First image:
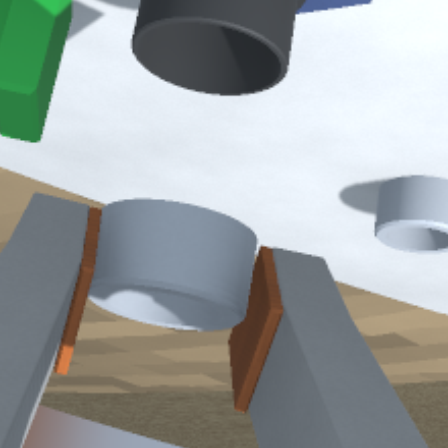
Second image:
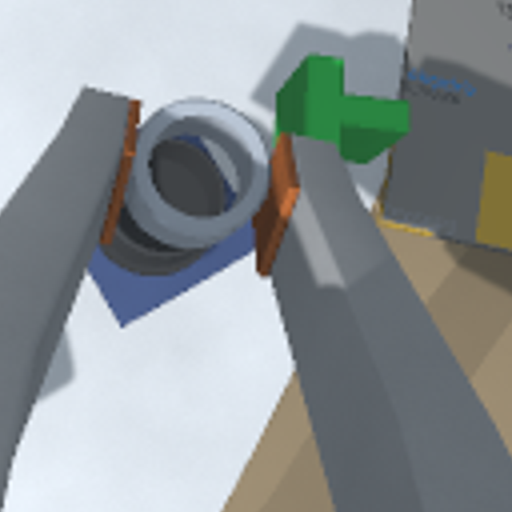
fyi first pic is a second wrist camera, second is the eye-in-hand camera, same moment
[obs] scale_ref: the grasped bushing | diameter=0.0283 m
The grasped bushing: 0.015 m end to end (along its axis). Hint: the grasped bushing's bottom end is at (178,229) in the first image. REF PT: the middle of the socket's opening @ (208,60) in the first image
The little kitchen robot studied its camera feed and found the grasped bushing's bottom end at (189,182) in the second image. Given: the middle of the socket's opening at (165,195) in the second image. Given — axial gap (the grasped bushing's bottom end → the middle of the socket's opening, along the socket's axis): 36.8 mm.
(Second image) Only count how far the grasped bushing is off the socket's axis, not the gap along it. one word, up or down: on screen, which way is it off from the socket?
down
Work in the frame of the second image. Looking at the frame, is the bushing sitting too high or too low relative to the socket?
Too low
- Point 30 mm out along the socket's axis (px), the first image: (182,203)
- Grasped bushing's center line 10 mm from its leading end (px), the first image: (168,282)
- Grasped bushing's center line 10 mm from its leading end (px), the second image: (197,171)
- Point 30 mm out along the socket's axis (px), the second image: (185,166)
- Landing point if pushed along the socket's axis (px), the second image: (163,215)
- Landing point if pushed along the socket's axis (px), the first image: (211,48)
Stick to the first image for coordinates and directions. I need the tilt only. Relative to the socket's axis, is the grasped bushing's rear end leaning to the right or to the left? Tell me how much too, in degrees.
0 degrees
